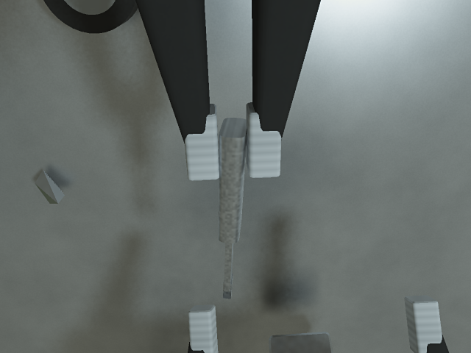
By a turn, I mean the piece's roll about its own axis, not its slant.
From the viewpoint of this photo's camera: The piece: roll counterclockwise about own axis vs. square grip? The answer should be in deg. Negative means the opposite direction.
-8
